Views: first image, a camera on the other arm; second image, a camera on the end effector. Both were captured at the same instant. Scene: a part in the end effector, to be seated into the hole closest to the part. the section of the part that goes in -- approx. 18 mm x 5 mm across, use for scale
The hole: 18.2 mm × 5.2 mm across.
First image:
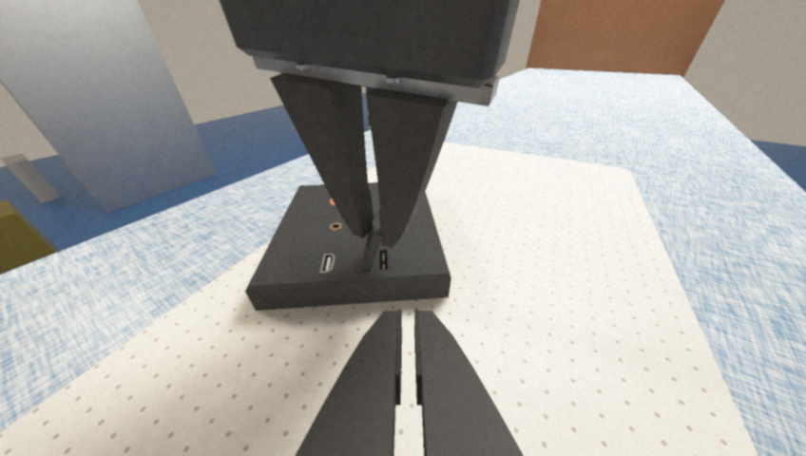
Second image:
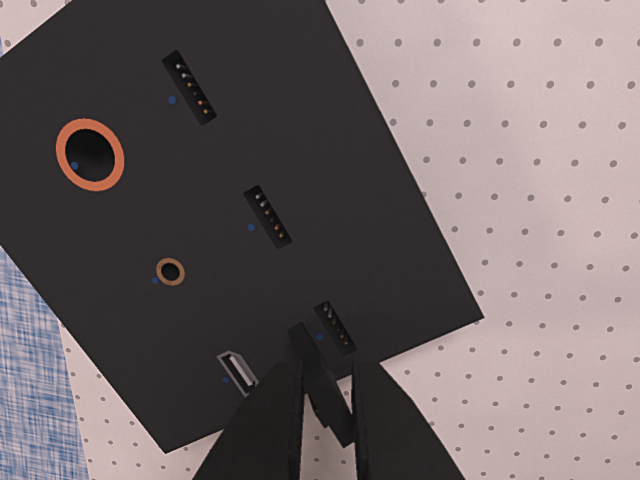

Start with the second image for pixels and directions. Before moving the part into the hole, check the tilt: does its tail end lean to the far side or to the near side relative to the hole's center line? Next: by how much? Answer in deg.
near side, 7°

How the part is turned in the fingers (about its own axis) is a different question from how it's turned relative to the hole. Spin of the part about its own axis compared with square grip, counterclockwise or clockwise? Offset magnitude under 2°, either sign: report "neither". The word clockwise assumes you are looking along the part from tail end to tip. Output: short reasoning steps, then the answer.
Across its tip, its midline runs from [301, 353] to [316, 344]
Square in the fingers, that would run from [300, 349] to [317, 348]
So it's rolled about 28° counterclockwise
So: counterclockwise

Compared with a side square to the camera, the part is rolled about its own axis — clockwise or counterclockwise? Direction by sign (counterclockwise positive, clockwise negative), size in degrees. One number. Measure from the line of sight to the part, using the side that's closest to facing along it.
+8

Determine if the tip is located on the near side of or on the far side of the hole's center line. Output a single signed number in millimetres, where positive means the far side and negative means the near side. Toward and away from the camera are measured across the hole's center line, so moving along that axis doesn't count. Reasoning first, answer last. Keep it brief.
The second image: tip at [308, 349], hole at [335, 329]
The first image: tip at [367, 260], hole at [383, 259]
Let g be the gap along the axis, d the offset away from the second image's camera, and s the offset to the right in the second image
s ≈ -6.9 mm
In the second image it looks 6.6 mm out along the axis: 0.5 g + 0.87 d + 0.05 s = 6.6
In the first image it looks 0.2 mm out along the axis: 0.73 g - 0.52 d - 0.43 s = 0.2
Solving: g = 1.3 mm, d = 7.2 mm
So: +7.2

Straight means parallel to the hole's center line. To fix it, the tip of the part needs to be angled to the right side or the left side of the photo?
It needs to be angled to the right side.

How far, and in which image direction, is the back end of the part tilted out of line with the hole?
17° to the right

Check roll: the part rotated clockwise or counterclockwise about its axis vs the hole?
clockwise

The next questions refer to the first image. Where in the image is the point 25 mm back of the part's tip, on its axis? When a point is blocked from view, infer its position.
[377, 230]

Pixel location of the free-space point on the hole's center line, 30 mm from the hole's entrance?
[380, 219]

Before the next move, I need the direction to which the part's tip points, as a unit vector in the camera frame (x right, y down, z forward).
[-0.30, 0.74, 0.61]

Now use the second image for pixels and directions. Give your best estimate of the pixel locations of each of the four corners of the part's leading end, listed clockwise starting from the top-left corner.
[286, 329], [301, 320], [329, 367], [315, 376]

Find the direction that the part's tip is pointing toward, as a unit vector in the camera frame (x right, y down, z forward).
[-0.22, -0.20, 0.95]

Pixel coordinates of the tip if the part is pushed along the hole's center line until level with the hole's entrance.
[309, 346]

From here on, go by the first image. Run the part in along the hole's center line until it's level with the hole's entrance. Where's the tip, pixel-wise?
[367, 262]
